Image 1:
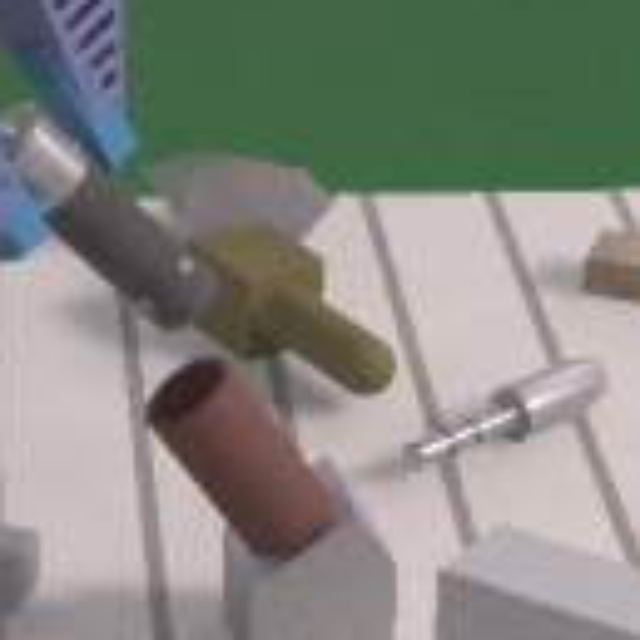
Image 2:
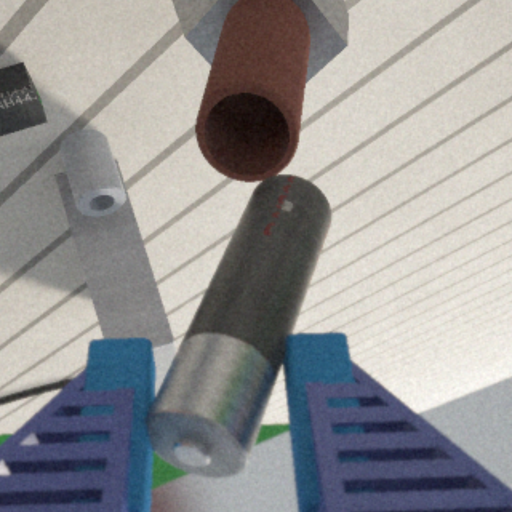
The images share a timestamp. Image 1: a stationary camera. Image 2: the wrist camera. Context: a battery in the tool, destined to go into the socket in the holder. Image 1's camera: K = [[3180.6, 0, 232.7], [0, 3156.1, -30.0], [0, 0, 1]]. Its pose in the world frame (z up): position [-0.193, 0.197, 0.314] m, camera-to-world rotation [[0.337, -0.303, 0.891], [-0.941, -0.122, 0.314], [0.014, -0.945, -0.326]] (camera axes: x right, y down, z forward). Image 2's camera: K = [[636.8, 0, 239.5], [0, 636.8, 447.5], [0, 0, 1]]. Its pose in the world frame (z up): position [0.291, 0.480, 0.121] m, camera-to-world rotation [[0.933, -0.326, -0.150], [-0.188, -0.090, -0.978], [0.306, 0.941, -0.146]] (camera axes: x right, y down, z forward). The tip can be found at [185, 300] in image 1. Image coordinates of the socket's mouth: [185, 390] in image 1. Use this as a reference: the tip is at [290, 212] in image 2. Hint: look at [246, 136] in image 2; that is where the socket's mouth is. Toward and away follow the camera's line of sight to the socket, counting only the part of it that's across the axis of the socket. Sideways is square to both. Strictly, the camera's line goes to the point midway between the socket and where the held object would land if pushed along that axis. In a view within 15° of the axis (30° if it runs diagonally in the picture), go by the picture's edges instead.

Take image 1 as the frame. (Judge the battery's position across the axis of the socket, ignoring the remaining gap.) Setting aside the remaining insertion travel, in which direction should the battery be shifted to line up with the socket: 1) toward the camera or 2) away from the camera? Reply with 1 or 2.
1

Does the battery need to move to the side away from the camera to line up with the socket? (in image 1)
No

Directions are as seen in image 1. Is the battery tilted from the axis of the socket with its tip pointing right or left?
Right

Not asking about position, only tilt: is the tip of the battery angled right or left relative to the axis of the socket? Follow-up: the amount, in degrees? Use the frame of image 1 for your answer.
Right, 8°

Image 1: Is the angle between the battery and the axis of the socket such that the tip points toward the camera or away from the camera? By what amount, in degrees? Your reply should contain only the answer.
Away, 6°

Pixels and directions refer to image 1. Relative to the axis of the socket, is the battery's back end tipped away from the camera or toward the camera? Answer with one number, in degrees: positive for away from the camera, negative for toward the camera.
-6
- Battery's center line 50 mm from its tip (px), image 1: [5, 135]
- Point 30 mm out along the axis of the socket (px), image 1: [92, 273]
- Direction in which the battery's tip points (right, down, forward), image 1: [0.61, 0.62, 0.49]
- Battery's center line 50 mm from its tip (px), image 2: [193, 448]
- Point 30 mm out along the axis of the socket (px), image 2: [224, 248]
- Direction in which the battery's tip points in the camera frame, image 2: [0.29, -0.80, 0.53]
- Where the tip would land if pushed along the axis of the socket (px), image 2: [296, 165]
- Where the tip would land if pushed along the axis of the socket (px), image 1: [226, 352]
